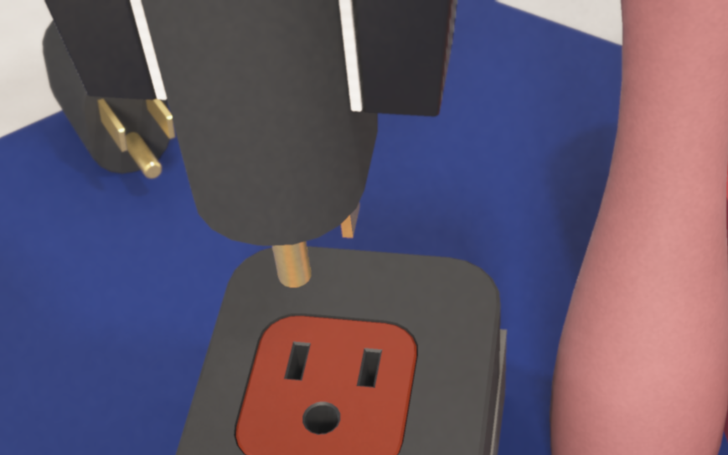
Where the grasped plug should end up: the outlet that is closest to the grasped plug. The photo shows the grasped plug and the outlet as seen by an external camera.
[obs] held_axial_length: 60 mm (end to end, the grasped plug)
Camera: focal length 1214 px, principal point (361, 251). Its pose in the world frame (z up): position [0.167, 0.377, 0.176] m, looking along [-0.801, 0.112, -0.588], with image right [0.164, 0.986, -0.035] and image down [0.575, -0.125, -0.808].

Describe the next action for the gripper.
It's lined up and straight, so guide it straight in.

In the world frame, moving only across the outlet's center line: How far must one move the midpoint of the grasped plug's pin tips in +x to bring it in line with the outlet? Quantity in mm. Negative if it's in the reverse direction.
0

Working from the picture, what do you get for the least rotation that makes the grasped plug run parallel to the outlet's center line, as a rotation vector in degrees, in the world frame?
[0, 0, 0]

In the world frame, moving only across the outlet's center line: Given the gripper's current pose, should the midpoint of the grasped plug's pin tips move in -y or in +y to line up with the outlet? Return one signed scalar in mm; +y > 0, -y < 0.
0

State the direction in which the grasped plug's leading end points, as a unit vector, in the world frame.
[-0.22, 0.08, -0.97]

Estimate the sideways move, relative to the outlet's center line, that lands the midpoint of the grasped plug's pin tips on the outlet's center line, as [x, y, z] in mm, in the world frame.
[0.1, 0.0, 0.0]

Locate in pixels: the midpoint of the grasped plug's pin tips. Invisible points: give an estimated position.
(303, 245)

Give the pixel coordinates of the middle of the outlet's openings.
(327, 388)

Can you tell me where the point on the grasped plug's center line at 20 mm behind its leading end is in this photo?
(286, 149)

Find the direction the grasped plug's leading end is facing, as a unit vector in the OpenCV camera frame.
[0.08, 0.65, 0.76]

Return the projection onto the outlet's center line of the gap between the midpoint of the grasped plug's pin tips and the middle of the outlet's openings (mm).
37 mm

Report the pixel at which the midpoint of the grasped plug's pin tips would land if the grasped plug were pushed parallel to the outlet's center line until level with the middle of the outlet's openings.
(328, 388)
